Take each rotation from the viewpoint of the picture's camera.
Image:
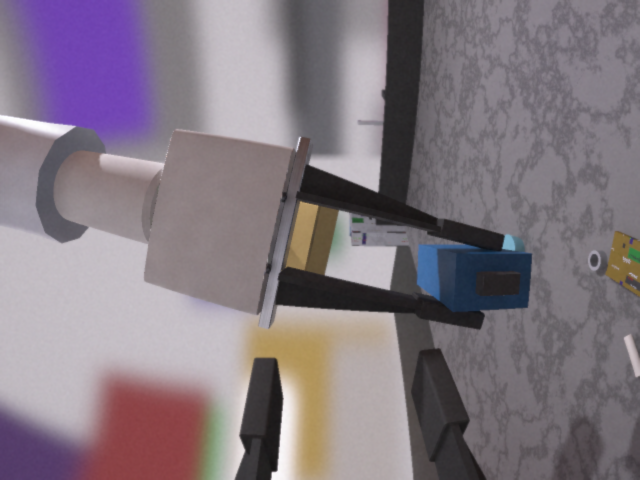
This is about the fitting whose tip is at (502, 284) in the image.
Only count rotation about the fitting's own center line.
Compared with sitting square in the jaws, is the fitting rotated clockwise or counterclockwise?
Counterclockwise
